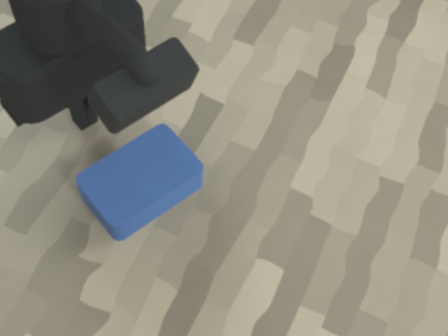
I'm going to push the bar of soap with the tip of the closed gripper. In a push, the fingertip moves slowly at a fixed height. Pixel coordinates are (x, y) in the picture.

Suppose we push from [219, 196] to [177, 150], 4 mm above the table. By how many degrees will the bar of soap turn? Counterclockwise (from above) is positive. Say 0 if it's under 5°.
38
